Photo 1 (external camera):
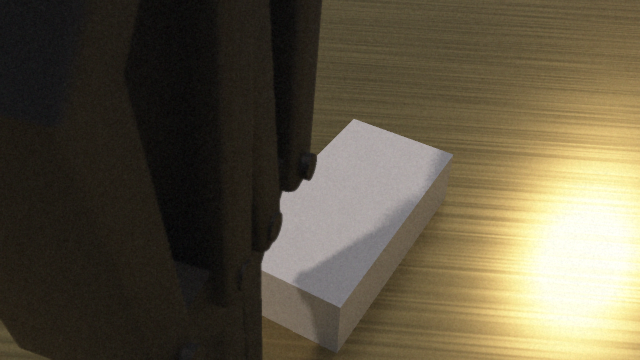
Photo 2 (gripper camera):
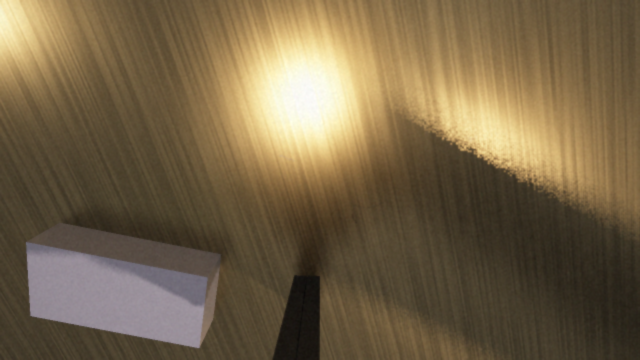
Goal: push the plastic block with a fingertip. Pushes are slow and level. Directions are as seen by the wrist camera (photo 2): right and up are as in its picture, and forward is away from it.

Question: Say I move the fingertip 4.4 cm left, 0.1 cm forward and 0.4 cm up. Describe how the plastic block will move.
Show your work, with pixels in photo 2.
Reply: The push goes from [307, 295] to [201, 285].
In photo 2, it goes mostly left.
The center of mass is at [128, 284]. Projected to the push's height, it's at [133, 279].
The push's line passes through the center of mass.
Pushing left, through the center of mass, slides it with almost no turn.
Answer: It slides along with almost no turn.

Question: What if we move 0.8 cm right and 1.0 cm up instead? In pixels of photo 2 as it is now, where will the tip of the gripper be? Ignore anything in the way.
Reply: [326, 271]

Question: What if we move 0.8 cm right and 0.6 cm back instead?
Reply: [326, 299]

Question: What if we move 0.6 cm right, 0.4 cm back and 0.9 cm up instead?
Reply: [322, 275]

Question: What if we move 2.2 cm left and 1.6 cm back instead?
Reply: [244, 309]
